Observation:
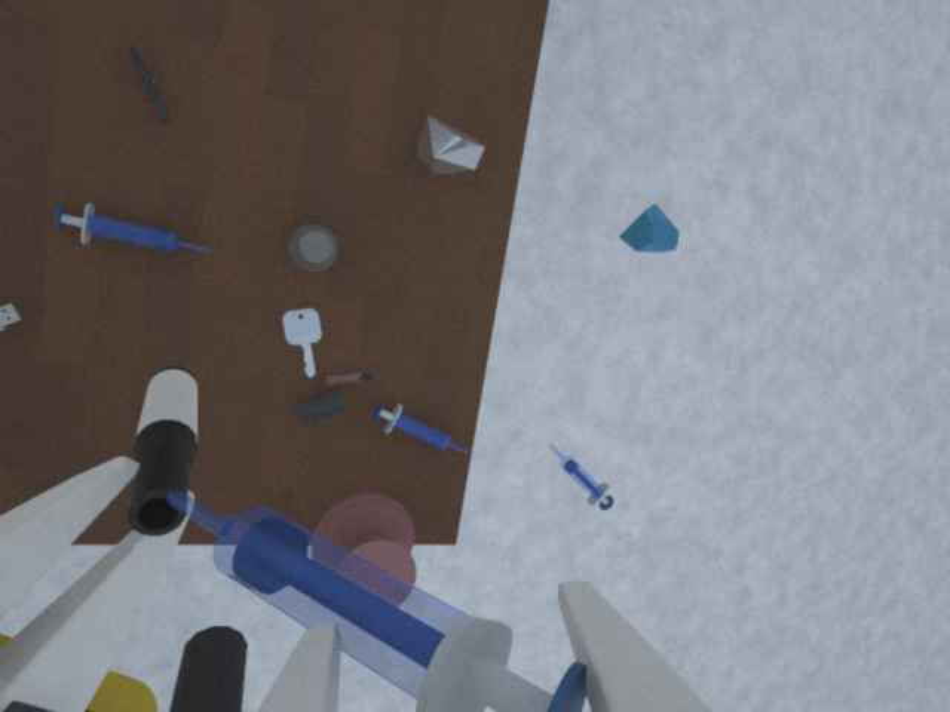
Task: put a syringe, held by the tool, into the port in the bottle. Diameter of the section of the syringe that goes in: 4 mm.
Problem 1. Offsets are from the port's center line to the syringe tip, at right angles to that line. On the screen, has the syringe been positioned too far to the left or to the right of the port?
It has been positioned too far to the right.

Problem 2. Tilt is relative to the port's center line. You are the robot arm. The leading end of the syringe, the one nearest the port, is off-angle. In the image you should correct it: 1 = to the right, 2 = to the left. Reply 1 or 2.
1

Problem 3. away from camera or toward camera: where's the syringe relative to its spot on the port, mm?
toward camera, 4.3 mm

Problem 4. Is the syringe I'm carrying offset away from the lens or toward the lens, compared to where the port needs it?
It's offset toward the lens.

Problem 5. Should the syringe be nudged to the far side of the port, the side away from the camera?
Yes
